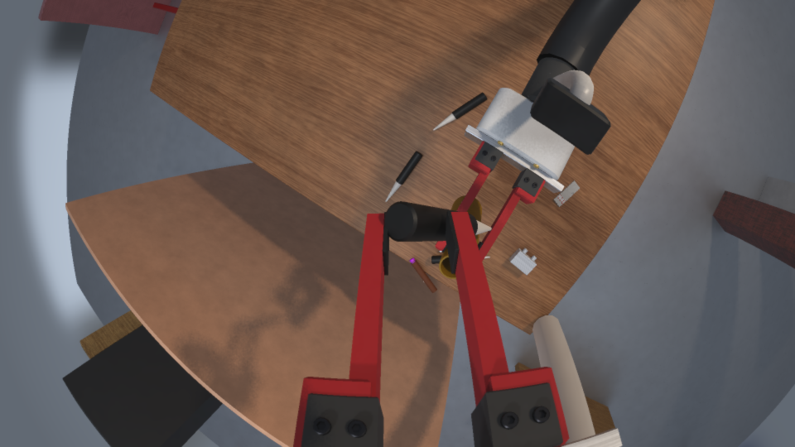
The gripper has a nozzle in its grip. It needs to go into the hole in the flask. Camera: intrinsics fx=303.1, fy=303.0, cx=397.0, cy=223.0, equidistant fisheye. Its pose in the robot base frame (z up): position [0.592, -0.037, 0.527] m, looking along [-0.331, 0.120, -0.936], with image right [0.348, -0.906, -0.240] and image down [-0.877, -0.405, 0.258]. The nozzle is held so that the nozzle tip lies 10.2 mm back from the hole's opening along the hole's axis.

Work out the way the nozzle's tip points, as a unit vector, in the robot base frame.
[-0.10, -0.45, -0.89]
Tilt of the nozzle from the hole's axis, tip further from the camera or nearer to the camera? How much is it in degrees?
further, 21 deg
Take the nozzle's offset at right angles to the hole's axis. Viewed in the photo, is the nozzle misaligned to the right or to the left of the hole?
Right
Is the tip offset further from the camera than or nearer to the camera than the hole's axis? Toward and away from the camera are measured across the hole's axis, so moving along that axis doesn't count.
nearer
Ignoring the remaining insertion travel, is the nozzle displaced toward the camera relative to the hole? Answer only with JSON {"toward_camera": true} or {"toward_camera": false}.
{"toward_camera": true}
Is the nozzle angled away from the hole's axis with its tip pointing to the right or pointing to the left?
right
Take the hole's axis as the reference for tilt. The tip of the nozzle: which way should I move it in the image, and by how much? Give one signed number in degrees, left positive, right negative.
21°
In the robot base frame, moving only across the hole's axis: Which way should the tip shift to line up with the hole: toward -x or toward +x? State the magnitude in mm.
-x, 45.2 mm
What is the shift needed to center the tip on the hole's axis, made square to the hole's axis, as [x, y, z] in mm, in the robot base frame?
[-45.2, 9.8, -6.0]
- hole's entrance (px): [452, 267]
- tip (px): [489, 228]
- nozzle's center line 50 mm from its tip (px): [460, 226]
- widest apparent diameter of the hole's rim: 24 px
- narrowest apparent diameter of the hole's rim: 21 px
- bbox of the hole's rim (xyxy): [440, 256, 464, 277]
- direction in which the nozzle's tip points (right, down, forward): [0.58, 0.04, 0.81]
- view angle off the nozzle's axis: 18 deg
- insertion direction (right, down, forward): [0.29, -0.37, 0.88]
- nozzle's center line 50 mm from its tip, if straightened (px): [488, 264]
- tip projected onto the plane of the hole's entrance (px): [490, 223]
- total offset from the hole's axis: 46.6 mm
